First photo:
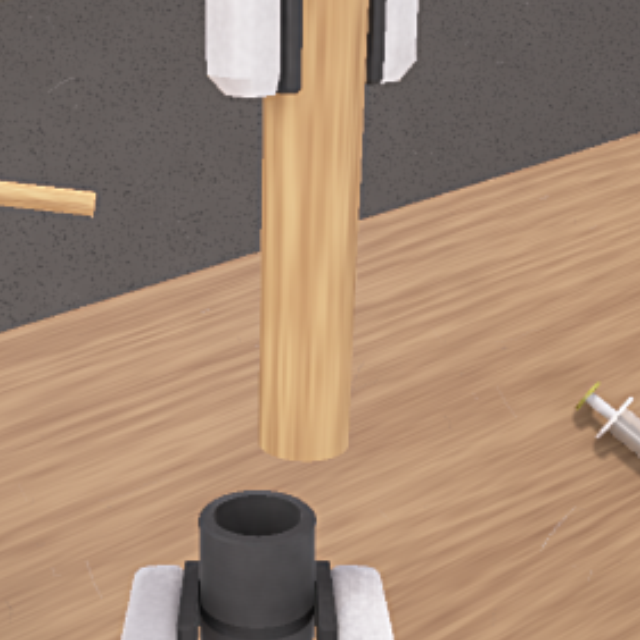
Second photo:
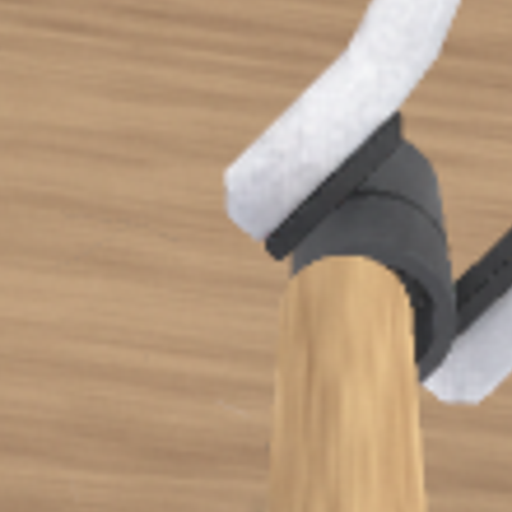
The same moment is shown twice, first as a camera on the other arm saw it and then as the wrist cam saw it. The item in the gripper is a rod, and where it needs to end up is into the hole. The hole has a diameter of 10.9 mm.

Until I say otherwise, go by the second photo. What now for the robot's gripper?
Move the rod 2 mm right and 5 mm to the far side. Then slide it straight in.
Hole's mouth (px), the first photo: (257, 514)
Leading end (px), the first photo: (303, 442)
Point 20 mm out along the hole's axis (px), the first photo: (257, 361)
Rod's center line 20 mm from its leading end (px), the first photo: (308, 279)
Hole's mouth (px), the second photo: (373, 322)
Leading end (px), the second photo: (345, 316)
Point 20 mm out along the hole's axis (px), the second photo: (379, 426)
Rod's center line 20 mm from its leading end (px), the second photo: (345, 424)
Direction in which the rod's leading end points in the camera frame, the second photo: [0.03, -0.32, 0.95]
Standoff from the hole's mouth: 11 mm
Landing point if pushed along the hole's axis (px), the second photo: (344, 266)
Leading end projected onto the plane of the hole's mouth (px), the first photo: (301, 522)
